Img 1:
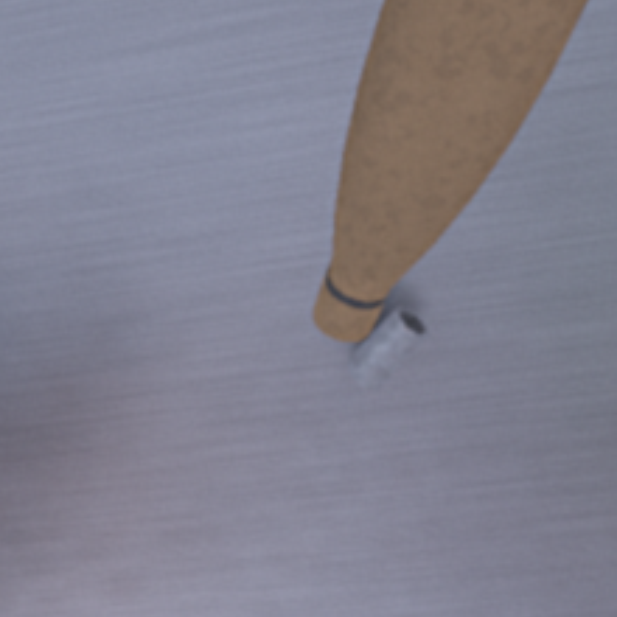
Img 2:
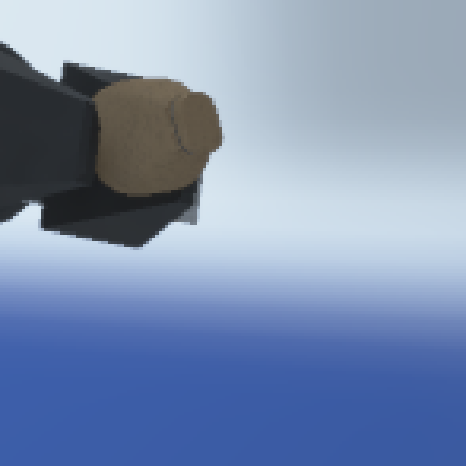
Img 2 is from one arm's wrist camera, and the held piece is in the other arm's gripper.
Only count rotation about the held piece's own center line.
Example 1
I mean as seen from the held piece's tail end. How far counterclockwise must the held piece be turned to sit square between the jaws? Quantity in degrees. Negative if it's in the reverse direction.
+19
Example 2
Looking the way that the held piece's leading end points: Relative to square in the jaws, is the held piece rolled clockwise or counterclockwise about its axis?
clockwise
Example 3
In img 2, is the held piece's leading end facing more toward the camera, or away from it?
toward
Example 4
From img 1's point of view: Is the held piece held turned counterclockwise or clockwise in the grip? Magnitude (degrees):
19 degrees clockwise
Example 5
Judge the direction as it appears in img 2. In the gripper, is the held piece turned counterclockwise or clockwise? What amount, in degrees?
19 degrees counterclockwise
